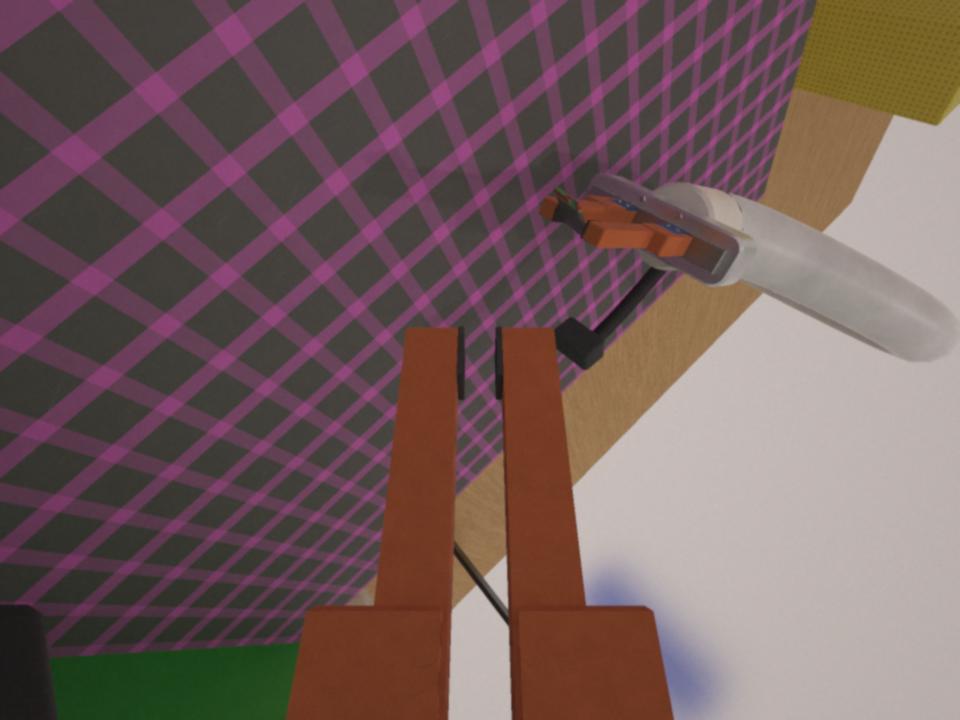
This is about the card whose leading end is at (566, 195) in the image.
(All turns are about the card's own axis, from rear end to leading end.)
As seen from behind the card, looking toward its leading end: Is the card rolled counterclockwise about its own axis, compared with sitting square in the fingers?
yes

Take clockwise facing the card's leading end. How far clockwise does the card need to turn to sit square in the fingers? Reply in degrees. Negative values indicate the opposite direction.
-9

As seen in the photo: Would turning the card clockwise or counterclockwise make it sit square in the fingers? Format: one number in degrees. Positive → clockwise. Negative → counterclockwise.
-9

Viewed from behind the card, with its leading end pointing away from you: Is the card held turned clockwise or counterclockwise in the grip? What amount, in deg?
9 degrees counterclockwise
